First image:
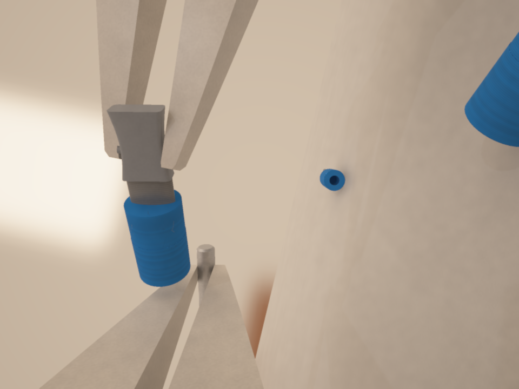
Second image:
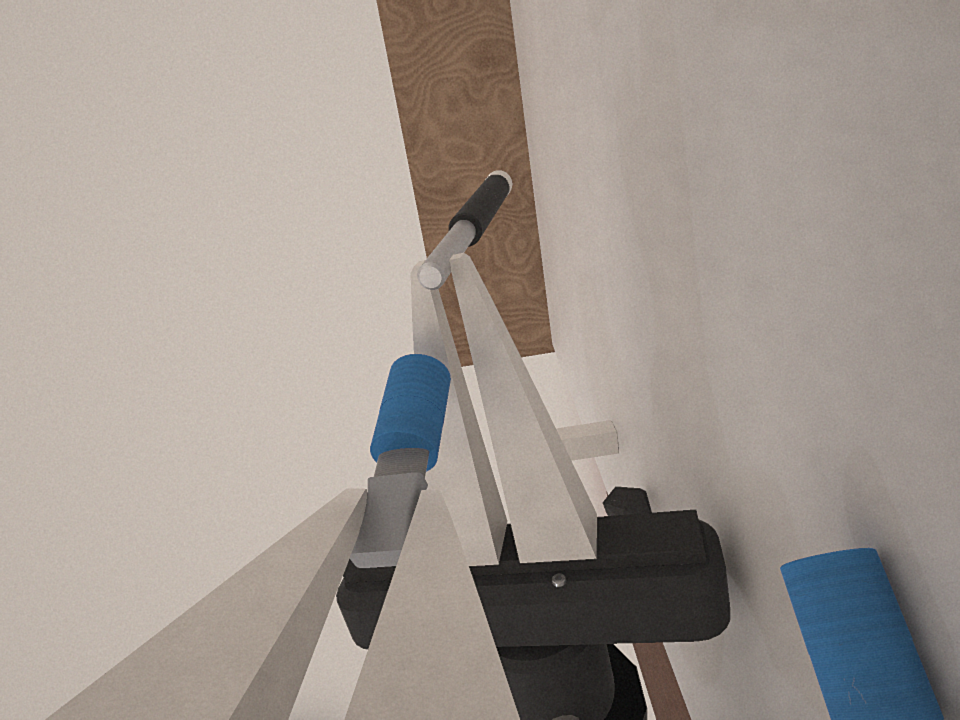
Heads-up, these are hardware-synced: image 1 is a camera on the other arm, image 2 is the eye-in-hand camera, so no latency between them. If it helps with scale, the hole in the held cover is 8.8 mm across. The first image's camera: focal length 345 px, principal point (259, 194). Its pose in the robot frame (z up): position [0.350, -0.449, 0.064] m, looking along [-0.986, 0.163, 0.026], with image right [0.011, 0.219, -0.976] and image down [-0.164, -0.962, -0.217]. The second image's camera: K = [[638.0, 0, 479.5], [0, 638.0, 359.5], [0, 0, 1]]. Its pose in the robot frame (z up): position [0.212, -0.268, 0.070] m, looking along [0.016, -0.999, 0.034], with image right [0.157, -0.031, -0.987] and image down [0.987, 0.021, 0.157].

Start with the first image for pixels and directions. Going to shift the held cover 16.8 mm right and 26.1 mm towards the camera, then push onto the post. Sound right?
Not yet. That move goes the wrong way. Swing the held cover's back end 3 degrees right and 18 degrees away from the camera, pivoting on its leading end. Shift the held cover 16.8 mm right and 26.1 mm away from the camera. Then slide it straight on.

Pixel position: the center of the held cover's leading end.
(165, 268)

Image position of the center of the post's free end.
(205, 246)

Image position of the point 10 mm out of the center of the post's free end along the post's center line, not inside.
(204, 226)

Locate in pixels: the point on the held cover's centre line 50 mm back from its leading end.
(143, 146)

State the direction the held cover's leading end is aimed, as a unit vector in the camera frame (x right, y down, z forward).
[-0.01, 0.85, 0.52]

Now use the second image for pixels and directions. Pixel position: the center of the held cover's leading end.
(420, 375)

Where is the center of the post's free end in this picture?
(430, 277)

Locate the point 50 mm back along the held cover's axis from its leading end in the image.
(390, 516)

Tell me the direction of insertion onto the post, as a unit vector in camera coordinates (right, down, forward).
[0.17, -0.44, 0.88]

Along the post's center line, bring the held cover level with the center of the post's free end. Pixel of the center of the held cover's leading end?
(422, 371)

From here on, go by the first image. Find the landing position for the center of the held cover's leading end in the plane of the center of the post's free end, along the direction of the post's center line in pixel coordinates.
(165, 275)
